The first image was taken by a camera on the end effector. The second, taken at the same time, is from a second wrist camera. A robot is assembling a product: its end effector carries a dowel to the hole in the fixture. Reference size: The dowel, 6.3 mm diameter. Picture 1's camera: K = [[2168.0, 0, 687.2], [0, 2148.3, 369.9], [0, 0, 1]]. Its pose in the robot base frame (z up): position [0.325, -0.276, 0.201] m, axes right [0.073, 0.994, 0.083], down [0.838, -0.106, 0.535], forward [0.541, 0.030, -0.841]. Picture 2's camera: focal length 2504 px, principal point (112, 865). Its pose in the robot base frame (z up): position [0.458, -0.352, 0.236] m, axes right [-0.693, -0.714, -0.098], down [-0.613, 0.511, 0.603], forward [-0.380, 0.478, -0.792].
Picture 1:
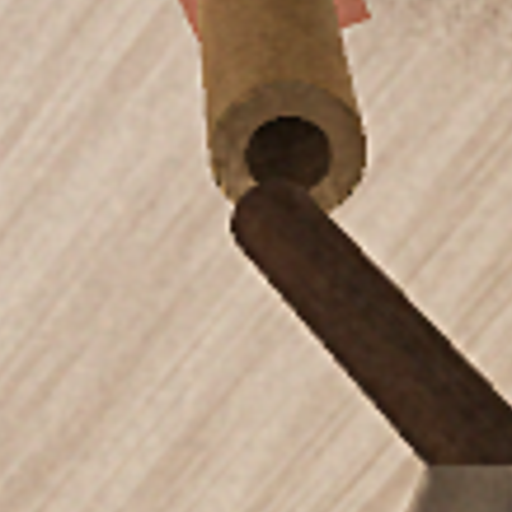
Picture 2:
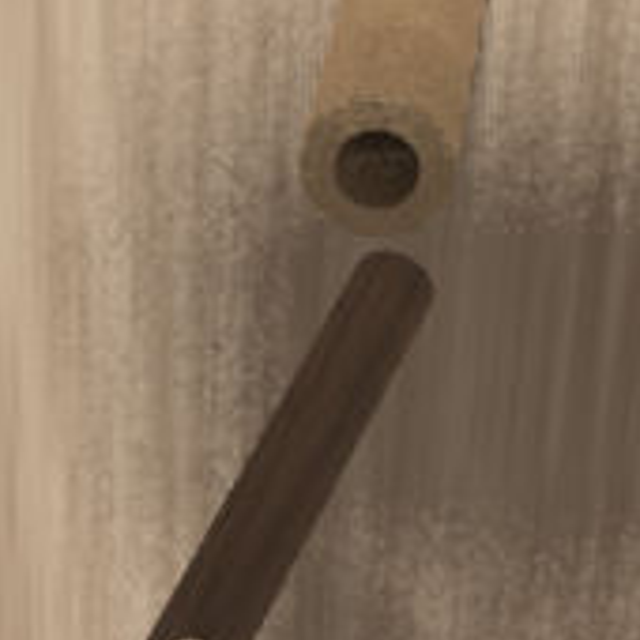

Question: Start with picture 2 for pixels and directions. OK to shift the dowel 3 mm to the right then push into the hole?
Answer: No. That move goes the wrong way. Tilt the dowel's rear end 13° to the right and 12° nearer to the camera, pivoting on its leading end. Move the dowel 3 mm to the left. Then guide it straight in.
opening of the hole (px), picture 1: (288, 155)
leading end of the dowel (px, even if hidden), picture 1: (269, 216)
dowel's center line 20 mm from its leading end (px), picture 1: (378, 336)
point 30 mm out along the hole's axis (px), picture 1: (316, 334)
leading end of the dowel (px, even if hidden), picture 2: (396, 279)
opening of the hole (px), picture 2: (376, 169)
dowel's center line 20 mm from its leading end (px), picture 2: (298, 459)
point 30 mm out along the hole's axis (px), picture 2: (333, 378)
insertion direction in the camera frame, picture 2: [0.18, -0.69, 0.71]
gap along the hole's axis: 16 mm
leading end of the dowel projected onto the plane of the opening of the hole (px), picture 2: (415, 177)
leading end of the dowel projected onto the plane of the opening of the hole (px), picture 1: (258, 131)

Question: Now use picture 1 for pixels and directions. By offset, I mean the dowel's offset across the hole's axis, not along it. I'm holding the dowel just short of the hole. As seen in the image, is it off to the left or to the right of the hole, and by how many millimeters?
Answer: To the left, 2 mm

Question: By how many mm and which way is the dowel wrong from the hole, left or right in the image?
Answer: 2 mm left
